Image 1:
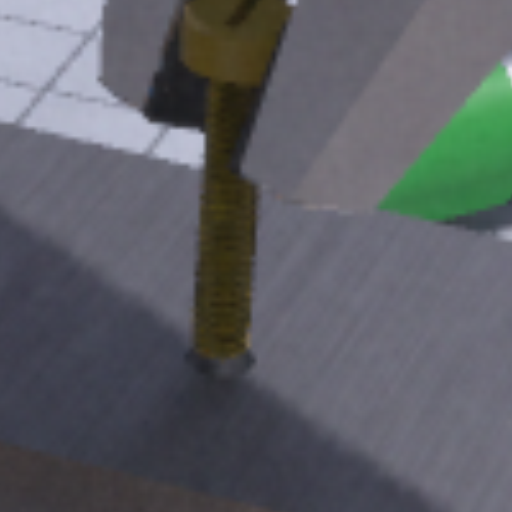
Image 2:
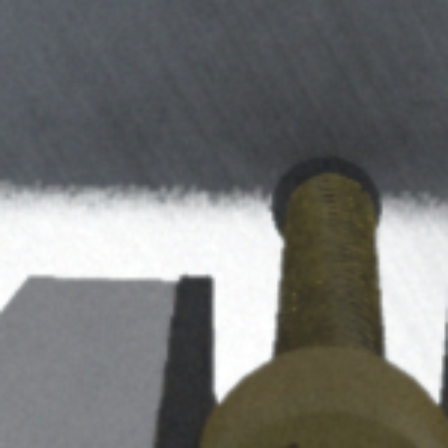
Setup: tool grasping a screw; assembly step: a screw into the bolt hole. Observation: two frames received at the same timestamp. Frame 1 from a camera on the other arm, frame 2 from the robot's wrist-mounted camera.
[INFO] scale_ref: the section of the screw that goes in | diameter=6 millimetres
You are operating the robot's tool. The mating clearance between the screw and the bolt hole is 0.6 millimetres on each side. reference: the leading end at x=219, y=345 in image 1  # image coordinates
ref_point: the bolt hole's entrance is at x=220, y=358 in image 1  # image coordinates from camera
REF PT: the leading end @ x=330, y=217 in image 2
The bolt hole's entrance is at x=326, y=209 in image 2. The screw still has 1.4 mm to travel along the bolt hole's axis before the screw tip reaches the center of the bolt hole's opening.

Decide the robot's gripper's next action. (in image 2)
It's lined up and straight, so push it straight in.
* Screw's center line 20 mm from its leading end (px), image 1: x=231, y=172
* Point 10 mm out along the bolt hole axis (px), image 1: x=226, y=273
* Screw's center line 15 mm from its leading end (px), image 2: x=329, y=310
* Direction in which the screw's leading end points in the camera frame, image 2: [0.01, -0.19, 0.98]
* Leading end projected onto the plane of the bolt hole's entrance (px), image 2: x=330, y=209
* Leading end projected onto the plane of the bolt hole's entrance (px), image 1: x=218, y=357
